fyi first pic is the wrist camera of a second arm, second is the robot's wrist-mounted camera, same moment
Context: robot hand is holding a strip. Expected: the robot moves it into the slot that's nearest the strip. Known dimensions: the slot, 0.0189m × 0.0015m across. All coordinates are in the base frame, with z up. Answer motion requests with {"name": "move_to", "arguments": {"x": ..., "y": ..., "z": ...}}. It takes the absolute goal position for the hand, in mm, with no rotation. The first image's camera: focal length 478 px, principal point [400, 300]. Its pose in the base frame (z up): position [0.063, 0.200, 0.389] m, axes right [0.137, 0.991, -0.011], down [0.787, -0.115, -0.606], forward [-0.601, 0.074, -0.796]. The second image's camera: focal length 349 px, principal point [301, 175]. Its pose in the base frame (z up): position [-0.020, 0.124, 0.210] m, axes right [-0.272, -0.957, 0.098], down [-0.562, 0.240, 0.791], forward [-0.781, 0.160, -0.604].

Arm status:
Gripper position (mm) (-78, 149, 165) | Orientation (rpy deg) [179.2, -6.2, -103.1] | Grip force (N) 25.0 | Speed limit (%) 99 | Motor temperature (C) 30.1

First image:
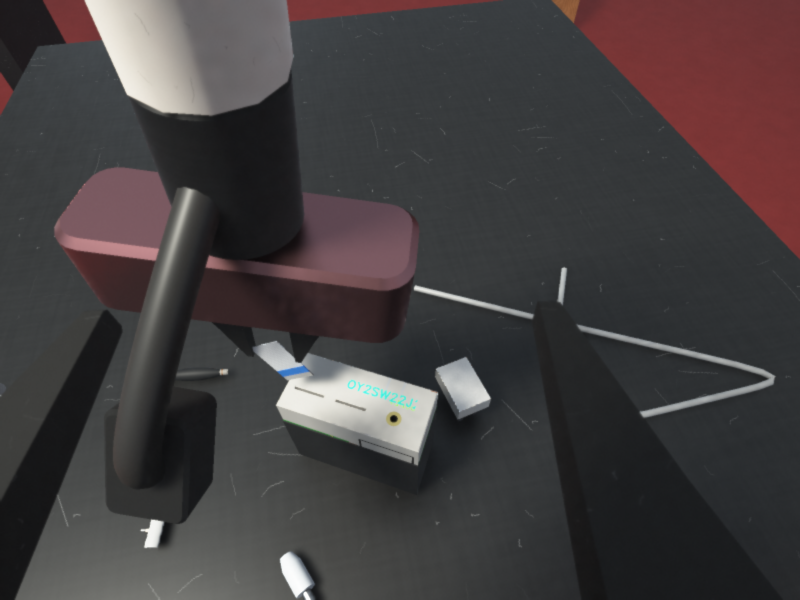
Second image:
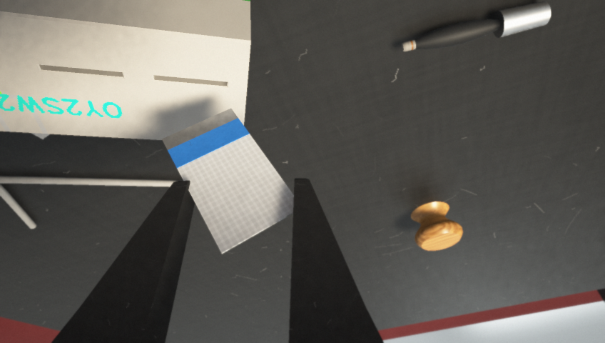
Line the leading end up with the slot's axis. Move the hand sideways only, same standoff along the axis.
{"name": "move_to", "arguments": {"x": -76, "y": 151, "z": 165}}
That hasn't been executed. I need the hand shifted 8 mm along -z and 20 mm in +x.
{"name": "move_to", "arguments": {"x": -58, "y": 149, "z": 157}}
